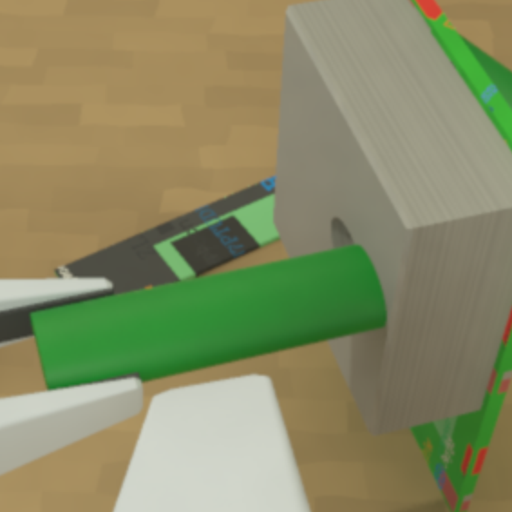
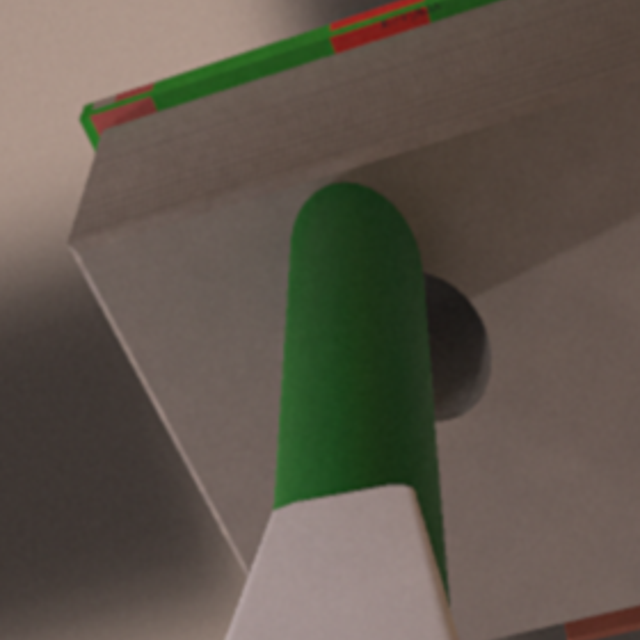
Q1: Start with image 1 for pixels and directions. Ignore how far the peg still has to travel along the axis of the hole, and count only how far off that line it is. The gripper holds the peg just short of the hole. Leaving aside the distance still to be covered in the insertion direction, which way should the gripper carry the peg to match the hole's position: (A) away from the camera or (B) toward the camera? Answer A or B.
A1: A
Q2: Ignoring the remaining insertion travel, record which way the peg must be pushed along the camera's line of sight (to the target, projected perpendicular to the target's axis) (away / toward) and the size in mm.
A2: Away, 14.7 mm
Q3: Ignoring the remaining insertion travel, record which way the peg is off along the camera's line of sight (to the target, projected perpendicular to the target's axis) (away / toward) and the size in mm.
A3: Toward, 14.7 mm
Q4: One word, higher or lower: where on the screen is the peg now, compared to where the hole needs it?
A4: lower
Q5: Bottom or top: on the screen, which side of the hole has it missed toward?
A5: bottom
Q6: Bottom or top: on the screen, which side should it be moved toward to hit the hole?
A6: top
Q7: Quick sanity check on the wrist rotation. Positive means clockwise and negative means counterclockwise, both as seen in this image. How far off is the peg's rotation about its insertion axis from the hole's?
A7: 6°
